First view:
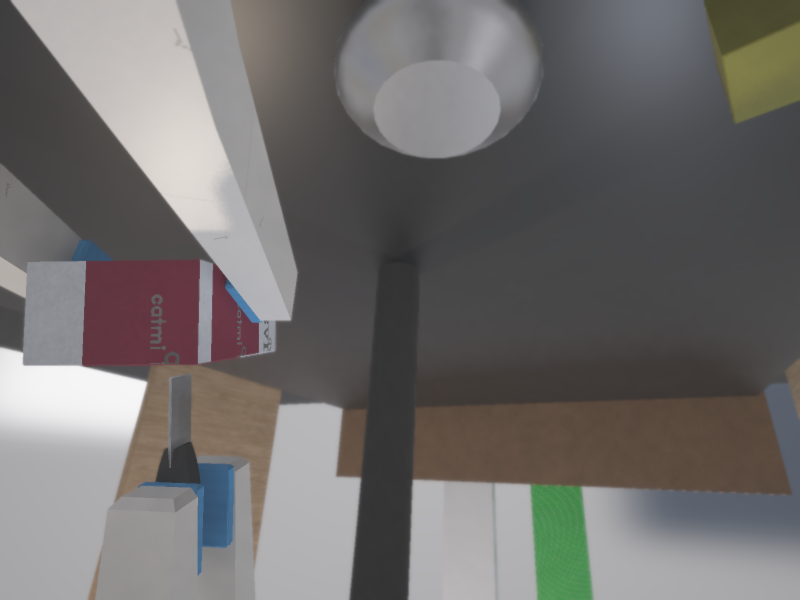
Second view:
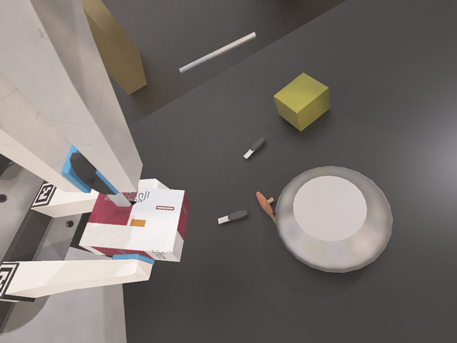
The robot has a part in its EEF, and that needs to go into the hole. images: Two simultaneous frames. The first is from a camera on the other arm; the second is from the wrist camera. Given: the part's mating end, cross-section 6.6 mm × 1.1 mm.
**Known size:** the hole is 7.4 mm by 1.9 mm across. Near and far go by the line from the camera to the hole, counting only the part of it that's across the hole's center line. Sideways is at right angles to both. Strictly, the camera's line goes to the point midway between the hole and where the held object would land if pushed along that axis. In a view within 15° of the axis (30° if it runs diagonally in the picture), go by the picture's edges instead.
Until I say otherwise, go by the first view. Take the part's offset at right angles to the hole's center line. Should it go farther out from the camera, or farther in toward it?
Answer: Farther in toward the camera, 1 mm.
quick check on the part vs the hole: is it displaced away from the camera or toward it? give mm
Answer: away from the camera, 1 mm
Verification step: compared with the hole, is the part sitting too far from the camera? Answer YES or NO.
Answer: YES
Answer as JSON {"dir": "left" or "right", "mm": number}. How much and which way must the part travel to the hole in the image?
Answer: {"dir": "right", "mm": 2}
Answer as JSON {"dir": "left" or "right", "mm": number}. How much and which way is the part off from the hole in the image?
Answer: {"dir": "left", "mm": 2}
